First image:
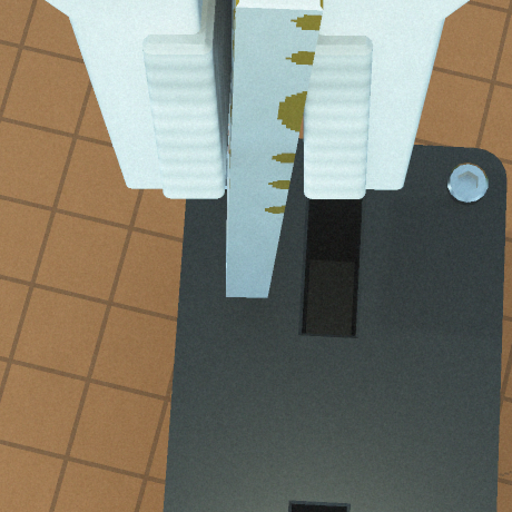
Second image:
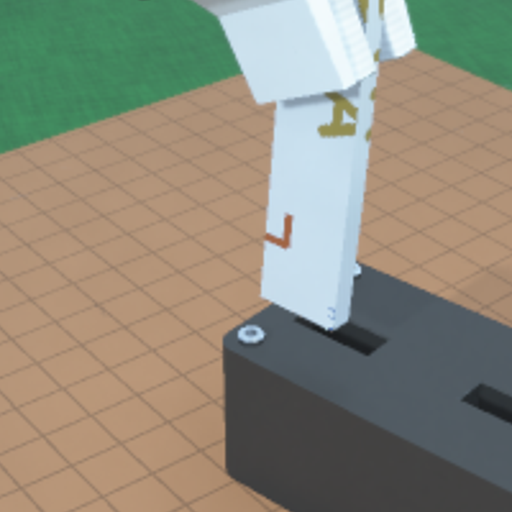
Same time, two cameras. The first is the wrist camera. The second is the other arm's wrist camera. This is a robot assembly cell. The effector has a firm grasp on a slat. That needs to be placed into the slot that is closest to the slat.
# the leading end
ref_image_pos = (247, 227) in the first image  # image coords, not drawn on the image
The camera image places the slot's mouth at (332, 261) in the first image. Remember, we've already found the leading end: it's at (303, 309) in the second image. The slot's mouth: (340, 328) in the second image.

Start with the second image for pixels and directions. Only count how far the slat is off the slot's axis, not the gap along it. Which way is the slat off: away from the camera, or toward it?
toward
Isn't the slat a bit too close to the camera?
Yes
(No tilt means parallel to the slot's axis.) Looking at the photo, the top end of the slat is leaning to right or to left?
right
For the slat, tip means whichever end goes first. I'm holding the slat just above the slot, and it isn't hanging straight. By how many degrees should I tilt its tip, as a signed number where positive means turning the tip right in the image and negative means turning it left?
5°
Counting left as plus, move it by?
-7.5 mm
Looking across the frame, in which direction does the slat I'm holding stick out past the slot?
To the left.
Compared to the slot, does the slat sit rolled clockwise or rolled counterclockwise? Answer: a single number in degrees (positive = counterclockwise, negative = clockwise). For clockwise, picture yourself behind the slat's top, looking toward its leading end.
3
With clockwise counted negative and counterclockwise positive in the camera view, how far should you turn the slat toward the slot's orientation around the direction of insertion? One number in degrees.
-3°
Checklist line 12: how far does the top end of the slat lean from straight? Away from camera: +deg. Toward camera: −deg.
2°
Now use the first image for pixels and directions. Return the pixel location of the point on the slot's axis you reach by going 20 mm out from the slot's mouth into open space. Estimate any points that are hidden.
(335, 213)
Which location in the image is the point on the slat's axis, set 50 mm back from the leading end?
(261, 80)
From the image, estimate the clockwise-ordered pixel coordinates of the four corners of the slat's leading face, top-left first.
(227, 157), (268, 159), (267, 298), (225, 297)
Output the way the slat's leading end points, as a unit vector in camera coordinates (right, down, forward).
[-0.08, 0.11, 0.99]
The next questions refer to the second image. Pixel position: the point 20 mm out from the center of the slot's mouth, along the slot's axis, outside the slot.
(342, 246)
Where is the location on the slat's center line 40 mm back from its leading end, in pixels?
(322, 126)
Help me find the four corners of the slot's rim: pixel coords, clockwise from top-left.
(292, 318), (314, 304), (389, 338), (367, 354)
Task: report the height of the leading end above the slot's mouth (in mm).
10.4 mm
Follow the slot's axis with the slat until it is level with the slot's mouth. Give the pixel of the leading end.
(303, 351)
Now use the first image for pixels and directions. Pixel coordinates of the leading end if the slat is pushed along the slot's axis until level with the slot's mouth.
(251, 251)
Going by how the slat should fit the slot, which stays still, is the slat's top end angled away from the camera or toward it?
The top end is angled 3 degrees toward the camera.
